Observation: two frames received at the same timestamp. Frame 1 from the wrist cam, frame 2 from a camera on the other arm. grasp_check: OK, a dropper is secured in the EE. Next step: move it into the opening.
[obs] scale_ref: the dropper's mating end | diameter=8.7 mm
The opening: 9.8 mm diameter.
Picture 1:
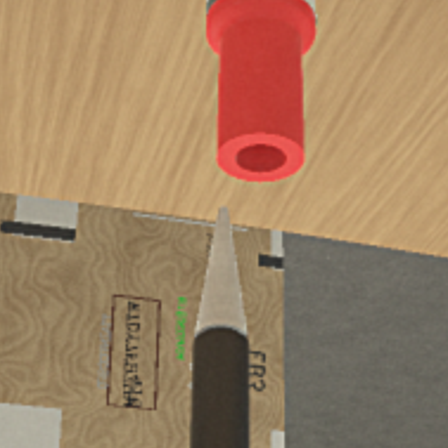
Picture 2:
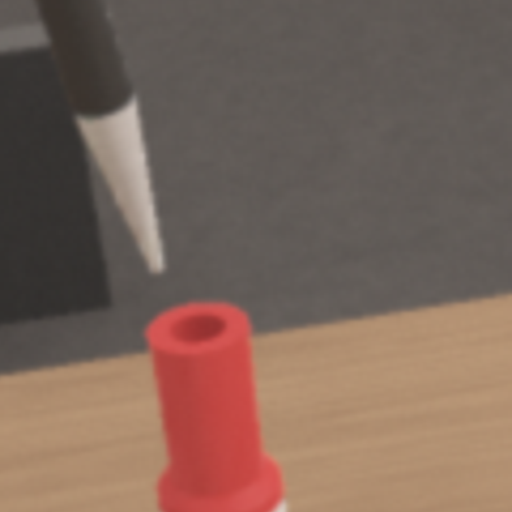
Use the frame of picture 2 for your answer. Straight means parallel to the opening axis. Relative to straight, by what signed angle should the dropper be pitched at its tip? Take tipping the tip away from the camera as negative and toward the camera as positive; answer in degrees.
+2°

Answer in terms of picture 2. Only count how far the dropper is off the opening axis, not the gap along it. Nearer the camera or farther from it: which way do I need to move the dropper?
Farther from it.

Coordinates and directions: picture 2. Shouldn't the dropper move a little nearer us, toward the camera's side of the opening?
No

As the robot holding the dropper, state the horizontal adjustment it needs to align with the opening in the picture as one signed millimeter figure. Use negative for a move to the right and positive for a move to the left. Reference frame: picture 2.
-5.0 mm

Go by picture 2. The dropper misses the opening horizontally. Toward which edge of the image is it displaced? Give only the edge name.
left

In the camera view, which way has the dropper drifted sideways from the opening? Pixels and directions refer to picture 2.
To the left

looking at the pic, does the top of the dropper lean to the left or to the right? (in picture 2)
left

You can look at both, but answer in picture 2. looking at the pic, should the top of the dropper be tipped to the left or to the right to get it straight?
right

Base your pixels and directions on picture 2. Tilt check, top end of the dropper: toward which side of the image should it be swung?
Right
